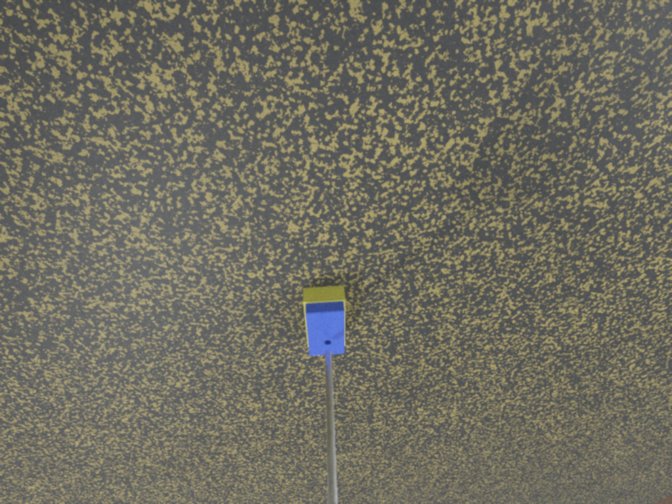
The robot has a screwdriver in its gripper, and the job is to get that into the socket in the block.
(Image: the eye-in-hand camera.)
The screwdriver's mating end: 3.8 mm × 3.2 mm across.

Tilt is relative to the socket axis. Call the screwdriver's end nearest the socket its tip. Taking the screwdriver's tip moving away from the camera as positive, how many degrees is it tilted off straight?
3°

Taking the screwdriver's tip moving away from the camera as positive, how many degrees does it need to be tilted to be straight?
-3°

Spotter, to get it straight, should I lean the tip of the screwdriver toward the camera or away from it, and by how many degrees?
Toward the camera, 3°

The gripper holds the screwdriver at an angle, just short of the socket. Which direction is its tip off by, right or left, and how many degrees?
Right, 2 degrees
